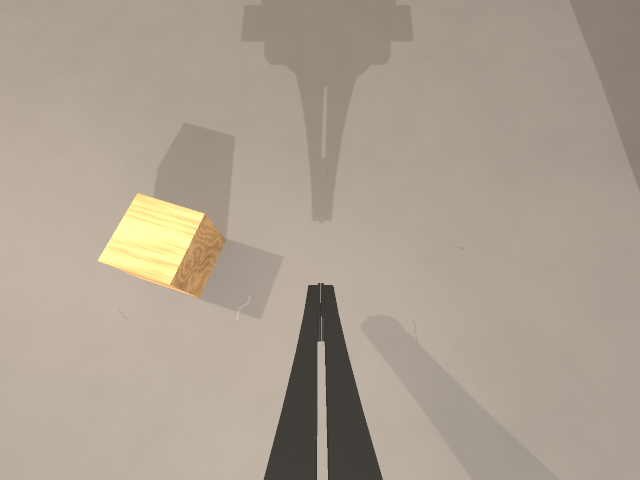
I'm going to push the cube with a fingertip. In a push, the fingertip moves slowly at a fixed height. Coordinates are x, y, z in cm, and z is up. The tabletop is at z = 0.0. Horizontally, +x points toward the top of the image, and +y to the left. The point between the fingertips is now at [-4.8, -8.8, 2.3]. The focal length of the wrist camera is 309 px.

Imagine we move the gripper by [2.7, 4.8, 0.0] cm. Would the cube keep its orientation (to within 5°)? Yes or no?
No
